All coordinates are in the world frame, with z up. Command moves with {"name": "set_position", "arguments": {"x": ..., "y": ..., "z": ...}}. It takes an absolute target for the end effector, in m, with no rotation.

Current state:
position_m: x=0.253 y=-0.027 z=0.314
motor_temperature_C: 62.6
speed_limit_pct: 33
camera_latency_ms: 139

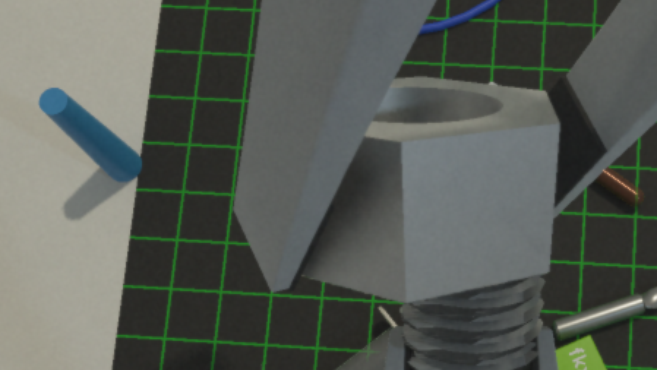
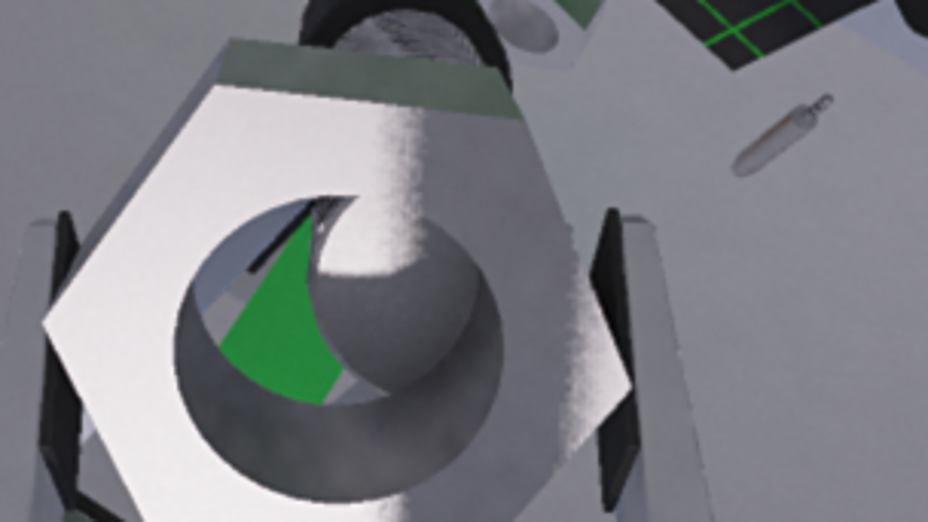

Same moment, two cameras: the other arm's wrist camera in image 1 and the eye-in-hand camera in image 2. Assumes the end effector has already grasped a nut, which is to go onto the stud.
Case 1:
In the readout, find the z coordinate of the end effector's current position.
0.314
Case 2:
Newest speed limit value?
33%
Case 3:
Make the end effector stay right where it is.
{"name": "set_position", "arguments": {"x": 0.253, "y": -0.027, "z": 0.314}}
